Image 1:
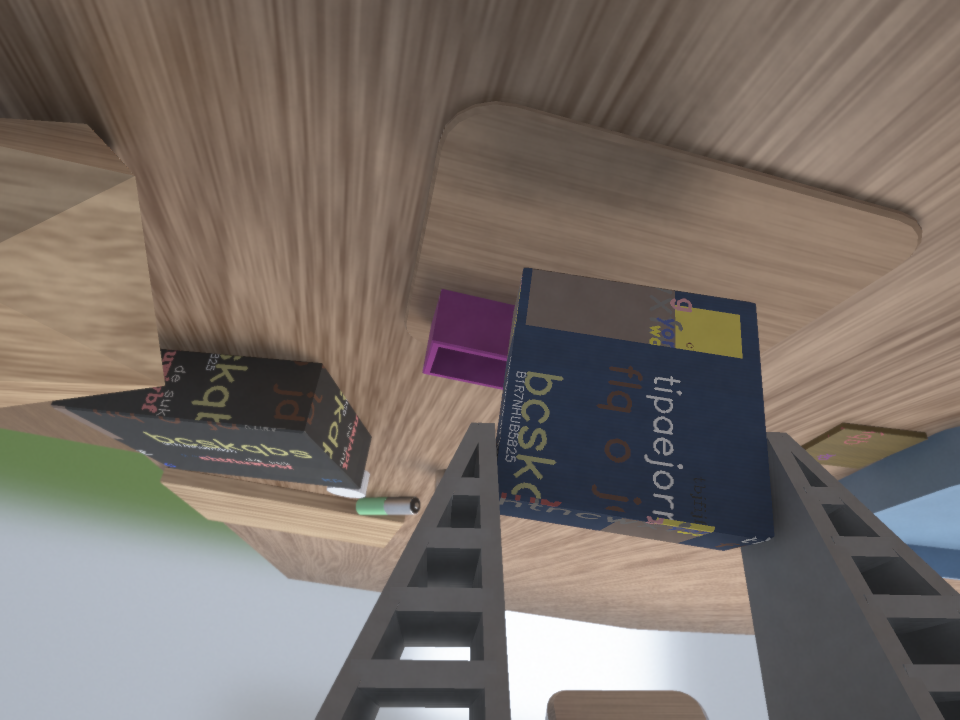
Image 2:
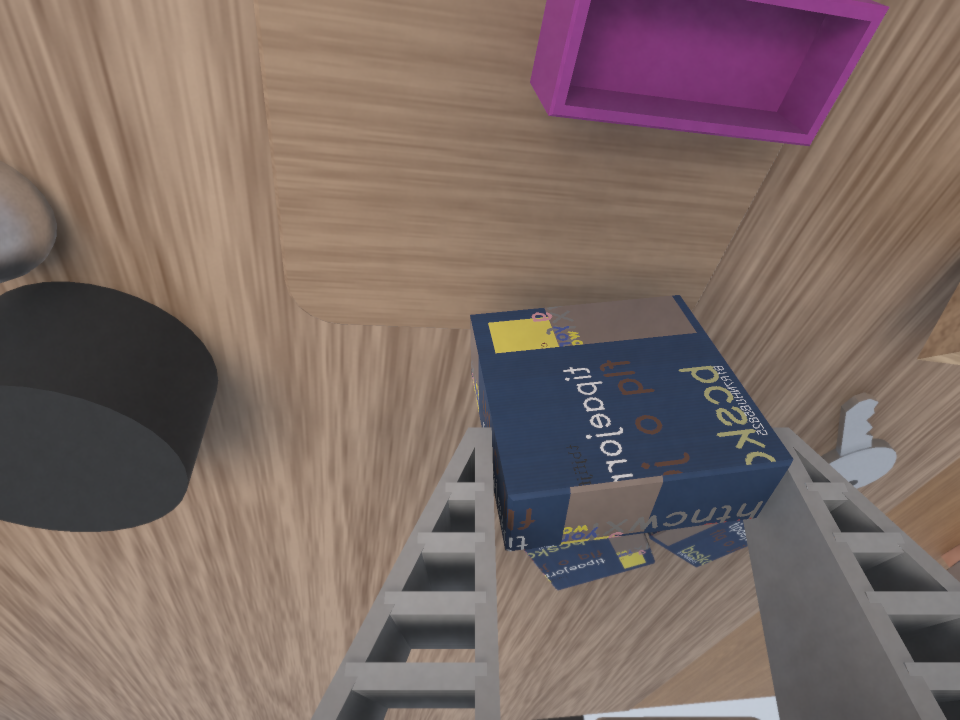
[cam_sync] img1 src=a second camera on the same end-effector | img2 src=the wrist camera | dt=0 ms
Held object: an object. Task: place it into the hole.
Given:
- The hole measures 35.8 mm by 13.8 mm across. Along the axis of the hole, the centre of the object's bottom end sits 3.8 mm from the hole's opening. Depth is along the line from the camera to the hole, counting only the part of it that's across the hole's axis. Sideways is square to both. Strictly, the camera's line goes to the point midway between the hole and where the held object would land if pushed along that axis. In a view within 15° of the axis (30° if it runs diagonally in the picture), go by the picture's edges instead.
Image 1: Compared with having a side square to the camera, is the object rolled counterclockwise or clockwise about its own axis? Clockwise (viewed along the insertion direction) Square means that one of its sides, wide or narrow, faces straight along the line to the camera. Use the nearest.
clockwise

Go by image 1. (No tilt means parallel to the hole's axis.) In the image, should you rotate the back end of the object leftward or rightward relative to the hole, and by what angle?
Rightward, 1.5°

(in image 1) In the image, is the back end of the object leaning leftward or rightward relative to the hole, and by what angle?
Leftward, 1.5°

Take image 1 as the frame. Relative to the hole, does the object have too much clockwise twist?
No.

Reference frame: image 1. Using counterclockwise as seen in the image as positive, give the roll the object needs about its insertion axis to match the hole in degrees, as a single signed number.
-9.1

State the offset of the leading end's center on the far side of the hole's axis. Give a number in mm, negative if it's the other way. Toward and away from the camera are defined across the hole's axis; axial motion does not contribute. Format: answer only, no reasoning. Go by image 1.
-37.1

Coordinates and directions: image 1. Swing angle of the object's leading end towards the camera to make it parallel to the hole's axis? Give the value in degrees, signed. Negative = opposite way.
-1.1
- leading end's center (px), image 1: (626, 304)
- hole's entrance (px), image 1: (510, 376)
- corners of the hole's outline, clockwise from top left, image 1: (438, 346), (596, 380), (573, 402), (429, 372)
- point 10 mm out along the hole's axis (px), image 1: (506, 416)
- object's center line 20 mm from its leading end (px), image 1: (621, 422)
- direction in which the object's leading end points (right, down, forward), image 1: [0.15, -0.90, 0.42]
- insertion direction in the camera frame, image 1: [0.12, -0.89, 0.44]
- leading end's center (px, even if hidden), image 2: (571, 333)
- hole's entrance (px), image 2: (714, 64)
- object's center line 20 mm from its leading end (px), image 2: (608, 421)
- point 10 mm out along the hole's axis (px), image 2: (752, 91)
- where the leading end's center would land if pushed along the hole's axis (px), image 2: (566, 318)
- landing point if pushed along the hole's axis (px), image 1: (626, 285)
